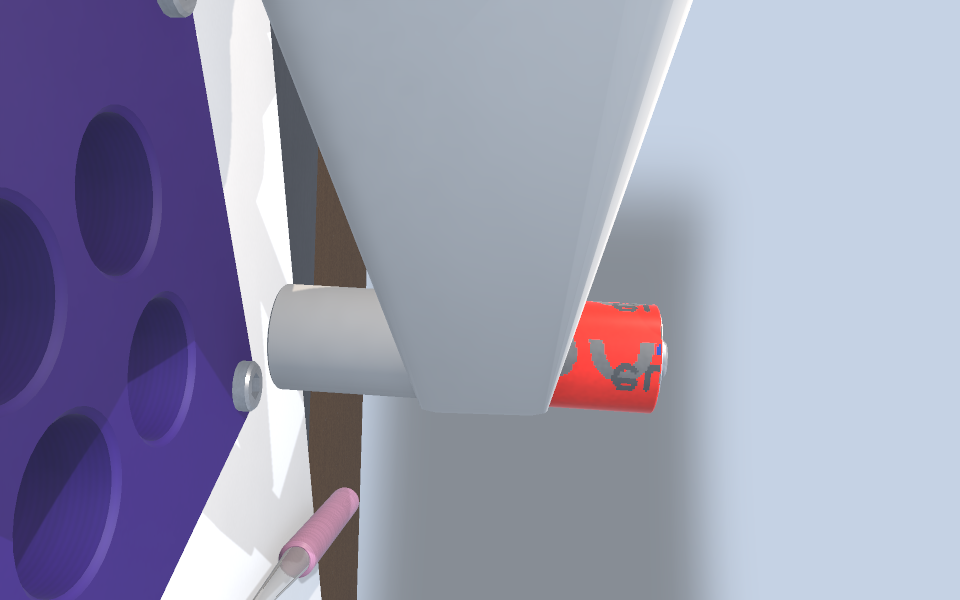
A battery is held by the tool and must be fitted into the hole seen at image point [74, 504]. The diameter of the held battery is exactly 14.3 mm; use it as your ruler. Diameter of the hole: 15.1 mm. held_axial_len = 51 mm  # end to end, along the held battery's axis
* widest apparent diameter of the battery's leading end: 105 px
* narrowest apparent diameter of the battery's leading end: 33 px
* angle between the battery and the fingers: 90°
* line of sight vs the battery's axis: 72°
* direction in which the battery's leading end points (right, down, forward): [-1.00, -0.06, 0.07]
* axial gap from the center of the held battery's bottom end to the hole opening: 5.4 mm
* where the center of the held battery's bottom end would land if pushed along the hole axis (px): (243, 335)
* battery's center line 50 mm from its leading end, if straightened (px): (653, 346)
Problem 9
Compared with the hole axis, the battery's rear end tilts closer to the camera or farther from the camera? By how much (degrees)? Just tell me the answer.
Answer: closer, 1°
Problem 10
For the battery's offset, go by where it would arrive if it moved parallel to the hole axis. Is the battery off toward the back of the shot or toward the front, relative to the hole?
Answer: Toward the back
